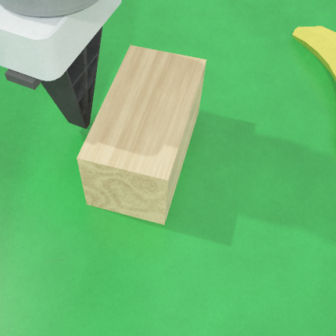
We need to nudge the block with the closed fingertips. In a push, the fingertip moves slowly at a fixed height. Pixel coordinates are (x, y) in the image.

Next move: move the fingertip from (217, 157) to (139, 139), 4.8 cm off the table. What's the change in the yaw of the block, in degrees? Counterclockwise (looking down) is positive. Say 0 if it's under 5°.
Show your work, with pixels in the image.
In the image, it goes mostly left.
The center of mass is at (146, 131). Projected to the push's height, it's at (146, 112).
The push's line passes below the center of mass.
Pushing left, below the center of mass, turns it clockwise.
Answer: -28
